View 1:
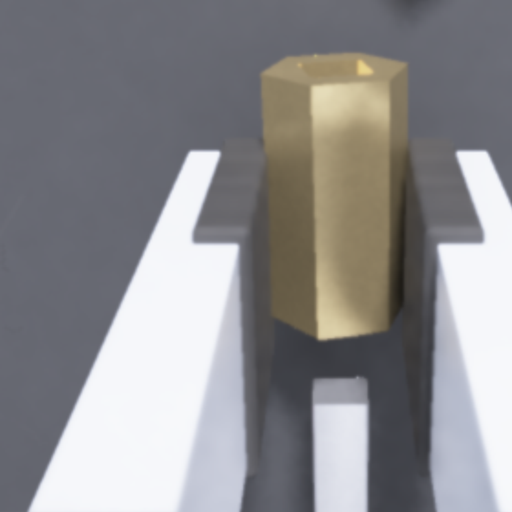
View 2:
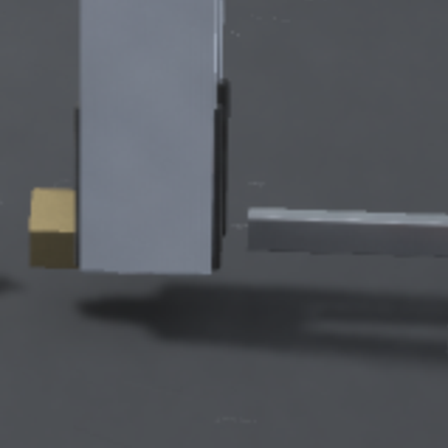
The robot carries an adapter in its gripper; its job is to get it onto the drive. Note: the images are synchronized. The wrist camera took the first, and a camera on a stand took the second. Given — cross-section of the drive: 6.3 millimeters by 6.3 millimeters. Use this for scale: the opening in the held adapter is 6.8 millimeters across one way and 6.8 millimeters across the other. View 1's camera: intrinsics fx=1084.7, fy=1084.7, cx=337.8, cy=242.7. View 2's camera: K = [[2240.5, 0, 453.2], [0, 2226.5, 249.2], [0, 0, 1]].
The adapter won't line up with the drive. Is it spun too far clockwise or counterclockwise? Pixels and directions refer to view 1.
It's spun 13° too far counterclockwise.
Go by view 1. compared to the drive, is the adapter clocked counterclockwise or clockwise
counterclockwise
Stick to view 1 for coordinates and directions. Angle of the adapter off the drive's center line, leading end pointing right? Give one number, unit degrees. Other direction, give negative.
+1
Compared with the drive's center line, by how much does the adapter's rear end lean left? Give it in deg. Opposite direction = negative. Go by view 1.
+1
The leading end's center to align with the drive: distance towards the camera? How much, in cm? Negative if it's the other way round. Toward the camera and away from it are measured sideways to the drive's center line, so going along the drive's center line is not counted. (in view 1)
+0.12
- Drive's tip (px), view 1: [340, 391]
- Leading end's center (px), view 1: [339, 310]
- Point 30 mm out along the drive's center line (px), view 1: [338, 143]
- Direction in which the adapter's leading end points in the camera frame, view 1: [0.02, 0.93, 0.38]
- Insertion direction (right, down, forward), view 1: [0.01, 0.93, 0.37]
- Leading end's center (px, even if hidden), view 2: [192, 233]
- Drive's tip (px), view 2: [248, 229]
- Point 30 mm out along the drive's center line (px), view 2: [78, 223]
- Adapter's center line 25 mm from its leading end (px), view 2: [50, 228]
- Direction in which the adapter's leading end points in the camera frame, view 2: [1.00, 0.04, 0.08]
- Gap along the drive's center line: 0.98 cm
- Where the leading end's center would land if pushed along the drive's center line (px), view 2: [247, 235]
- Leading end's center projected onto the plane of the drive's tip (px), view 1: [340, 386]
